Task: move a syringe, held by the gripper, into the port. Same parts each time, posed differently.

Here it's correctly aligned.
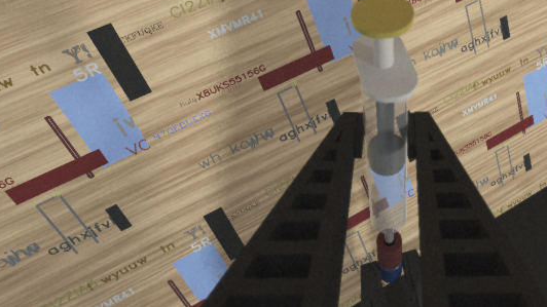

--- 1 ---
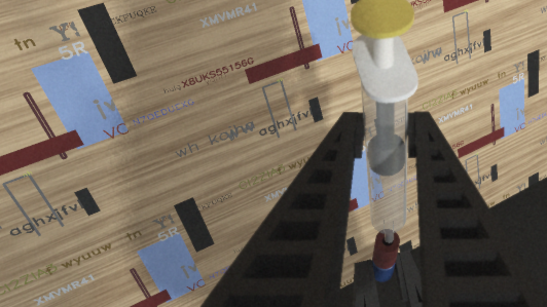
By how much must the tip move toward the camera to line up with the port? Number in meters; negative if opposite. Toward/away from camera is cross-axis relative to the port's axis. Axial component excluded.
-0.003

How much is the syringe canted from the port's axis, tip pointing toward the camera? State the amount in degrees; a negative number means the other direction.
-1

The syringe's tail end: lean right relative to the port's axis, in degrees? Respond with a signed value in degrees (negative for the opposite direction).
-6
